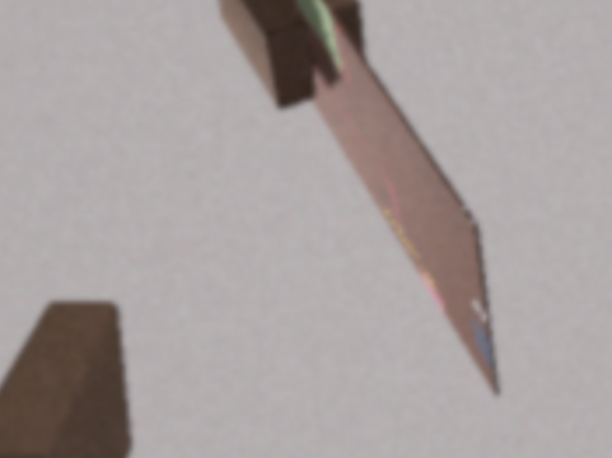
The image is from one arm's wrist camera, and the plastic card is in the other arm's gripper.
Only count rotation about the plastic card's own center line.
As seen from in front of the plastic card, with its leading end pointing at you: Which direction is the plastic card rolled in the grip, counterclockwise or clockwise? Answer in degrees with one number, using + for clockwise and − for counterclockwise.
-6.1
